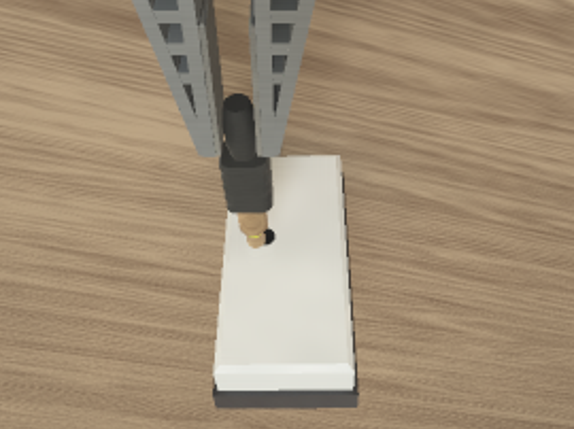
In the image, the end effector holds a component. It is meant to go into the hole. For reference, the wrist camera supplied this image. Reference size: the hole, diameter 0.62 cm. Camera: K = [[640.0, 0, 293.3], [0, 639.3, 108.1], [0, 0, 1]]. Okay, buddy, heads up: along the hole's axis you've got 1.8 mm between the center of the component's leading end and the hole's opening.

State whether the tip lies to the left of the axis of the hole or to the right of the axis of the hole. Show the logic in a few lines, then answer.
Tip at (256, 241), hole at (265, 236)
Gap along the axis ≈ 1.8 mm
Pushed straight in, it lands at (256, 244)
Its miss has a component of 10.0 px to the left
Scale that way ≈ 3.24 px/mm
Offset = 10.0 / 3.24 = 3.1 mm
So: left
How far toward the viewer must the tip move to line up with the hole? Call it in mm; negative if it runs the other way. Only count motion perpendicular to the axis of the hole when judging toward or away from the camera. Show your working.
Tip at (256, 241), hole at (265, 236)
Gap along the axis ≈ 1.8 mm
Pushed straight in, it lands at (256, 244)
Its miss has a component of 6.3 px toward the viewer
Scale that way ≈ 2.76 px/mm
Offset = 6.3 / 2.76 = 2.3 mm
So: -2.3
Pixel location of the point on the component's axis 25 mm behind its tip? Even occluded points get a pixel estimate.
(249, 191)
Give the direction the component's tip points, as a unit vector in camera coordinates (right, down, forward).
[0.03, 0.70, 0.72]
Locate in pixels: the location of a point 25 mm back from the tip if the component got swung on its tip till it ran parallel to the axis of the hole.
(249, 191)
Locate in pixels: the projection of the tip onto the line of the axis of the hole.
(265, 233)
